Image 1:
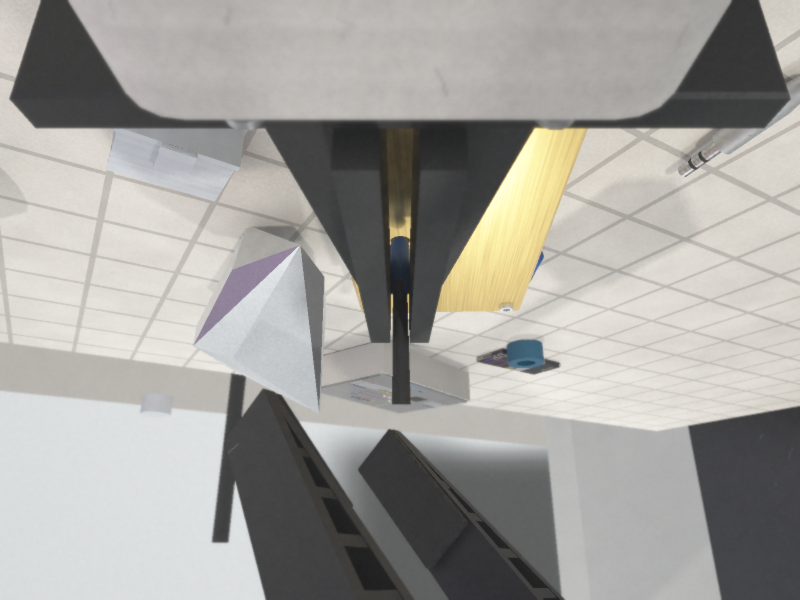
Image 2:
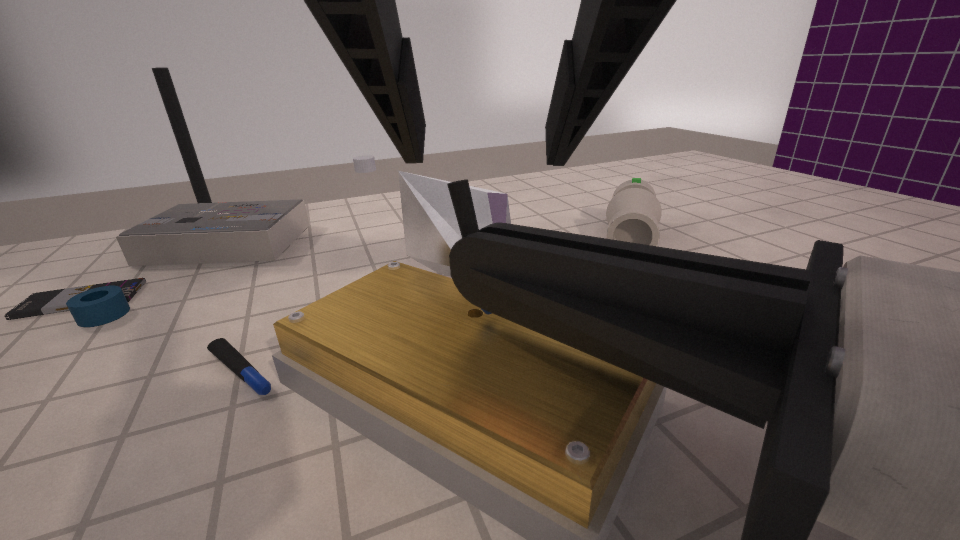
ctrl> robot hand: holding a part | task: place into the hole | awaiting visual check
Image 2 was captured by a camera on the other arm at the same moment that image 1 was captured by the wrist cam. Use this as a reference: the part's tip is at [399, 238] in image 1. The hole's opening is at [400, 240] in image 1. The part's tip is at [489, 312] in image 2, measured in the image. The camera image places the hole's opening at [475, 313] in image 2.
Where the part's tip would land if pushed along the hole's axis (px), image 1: [399, 230]
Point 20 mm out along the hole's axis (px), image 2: [472, 258]
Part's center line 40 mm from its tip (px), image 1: [401, 394]

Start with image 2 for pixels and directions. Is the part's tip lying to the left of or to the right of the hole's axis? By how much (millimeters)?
Right, 5 mm

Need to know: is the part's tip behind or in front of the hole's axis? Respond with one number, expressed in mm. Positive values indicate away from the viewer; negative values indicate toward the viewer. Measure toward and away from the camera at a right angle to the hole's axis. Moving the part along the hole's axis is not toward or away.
-3

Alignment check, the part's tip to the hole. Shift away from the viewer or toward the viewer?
Away
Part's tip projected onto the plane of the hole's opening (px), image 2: [489, 318]
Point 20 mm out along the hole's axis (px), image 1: [400, 309]
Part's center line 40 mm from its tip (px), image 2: [459, 189]

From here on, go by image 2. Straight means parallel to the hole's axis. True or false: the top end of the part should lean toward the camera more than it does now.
True

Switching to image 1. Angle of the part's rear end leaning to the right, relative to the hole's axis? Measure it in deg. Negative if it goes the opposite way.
1

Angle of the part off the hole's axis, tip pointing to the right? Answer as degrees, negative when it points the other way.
-1
